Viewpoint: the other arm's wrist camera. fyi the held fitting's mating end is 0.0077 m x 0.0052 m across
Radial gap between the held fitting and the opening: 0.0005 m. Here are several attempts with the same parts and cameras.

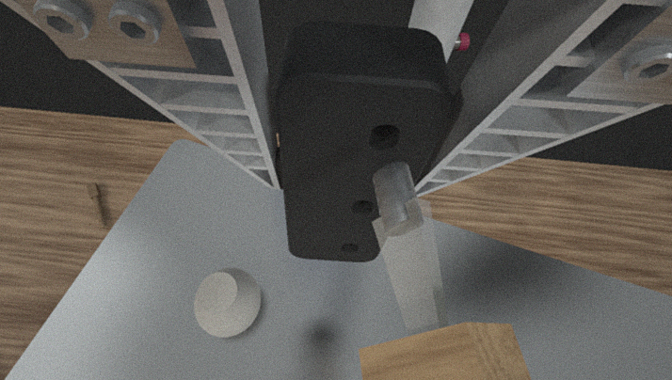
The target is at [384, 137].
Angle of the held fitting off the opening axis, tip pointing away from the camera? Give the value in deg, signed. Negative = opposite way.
-2
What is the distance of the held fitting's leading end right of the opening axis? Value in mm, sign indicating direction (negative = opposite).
0.8
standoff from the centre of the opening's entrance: 9.2 mm

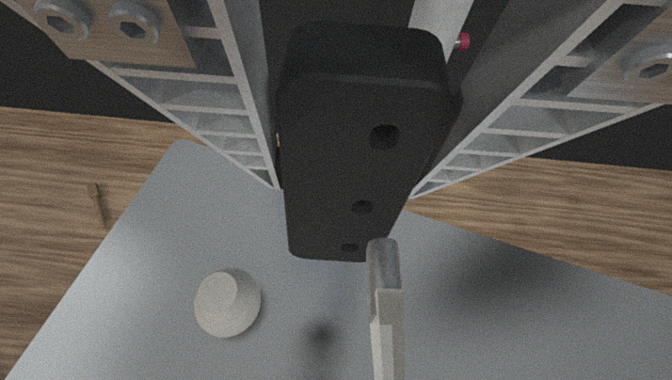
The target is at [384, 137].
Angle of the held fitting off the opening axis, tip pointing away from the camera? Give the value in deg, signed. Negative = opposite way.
2
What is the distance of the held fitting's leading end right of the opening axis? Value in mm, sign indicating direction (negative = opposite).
-1.5
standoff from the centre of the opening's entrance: 23.7 mm

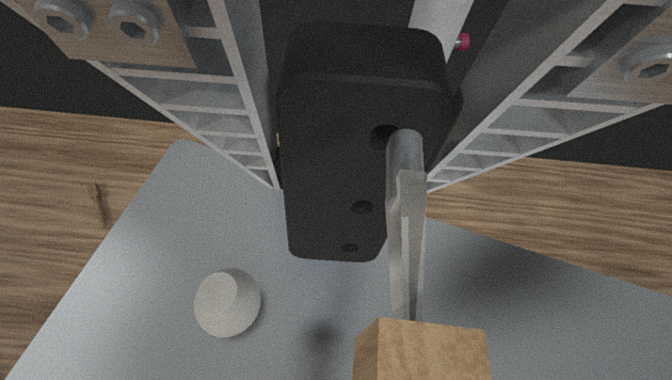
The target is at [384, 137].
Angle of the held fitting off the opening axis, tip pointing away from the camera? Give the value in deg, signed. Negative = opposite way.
-1
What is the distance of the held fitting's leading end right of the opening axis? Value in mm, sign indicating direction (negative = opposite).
3.5
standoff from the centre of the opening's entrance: 10.3 mm

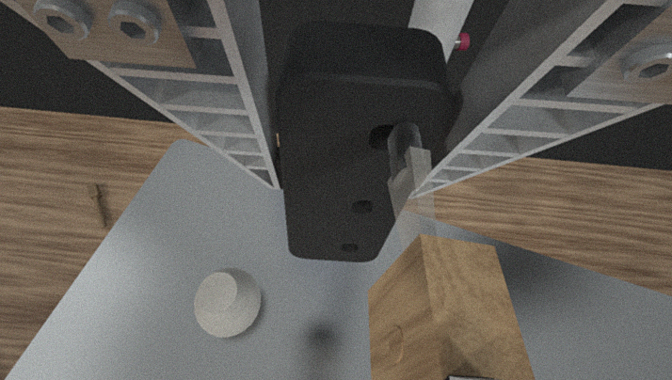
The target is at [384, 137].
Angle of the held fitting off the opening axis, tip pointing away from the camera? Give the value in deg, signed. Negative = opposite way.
7
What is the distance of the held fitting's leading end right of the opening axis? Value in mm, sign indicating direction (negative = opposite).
3.8
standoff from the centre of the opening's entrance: 1.0 mm

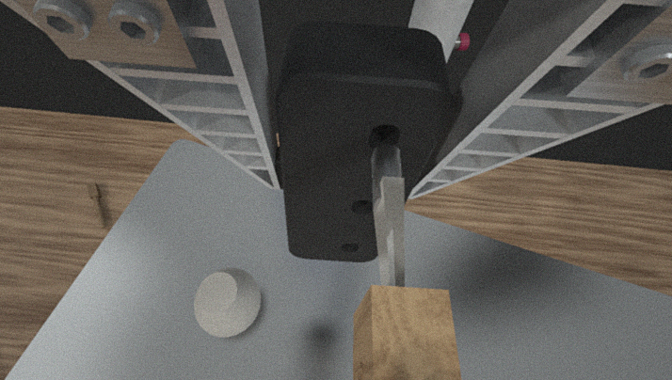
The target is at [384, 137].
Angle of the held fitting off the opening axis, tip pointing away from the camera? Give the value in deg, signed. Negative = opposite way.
0
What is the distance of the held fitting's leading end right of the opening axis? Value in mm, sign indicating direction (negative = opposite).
0.0
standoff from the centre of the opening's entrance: 4.3 mm
